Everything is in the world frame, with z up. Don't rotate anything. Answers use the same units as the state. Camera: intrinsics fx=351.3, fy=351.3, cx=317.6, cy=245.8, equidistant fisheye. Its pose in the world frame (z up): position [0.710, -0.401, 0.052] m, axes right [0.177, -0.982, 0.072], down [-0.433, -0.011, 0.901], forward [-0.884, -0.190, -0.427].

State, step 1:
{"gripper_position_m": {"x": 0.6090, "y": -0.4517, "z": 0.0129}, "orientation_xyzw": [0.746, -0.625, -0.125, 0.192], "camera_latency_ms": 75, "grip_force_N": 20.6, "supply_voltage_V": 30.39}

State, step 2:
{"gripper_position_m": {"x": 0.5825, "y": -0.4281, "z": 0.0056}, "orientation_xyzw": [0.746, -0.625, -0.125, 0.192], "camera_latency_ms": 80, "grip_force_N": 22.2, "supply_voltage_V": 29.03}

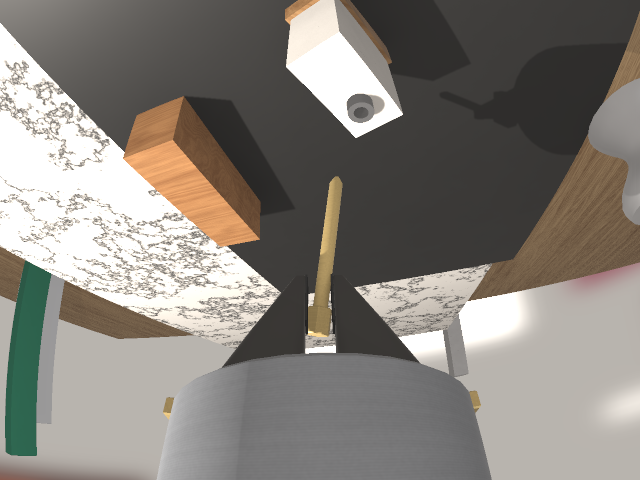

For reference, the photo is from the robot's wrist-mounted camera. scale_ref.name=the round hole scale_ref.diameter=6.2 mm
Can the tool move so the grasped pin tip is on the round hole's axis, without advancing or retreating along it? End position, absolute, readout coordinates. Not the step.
{"x": 0.6107, "y": -0.4330, "z": 0.0042}

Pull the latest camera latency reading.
80 ms
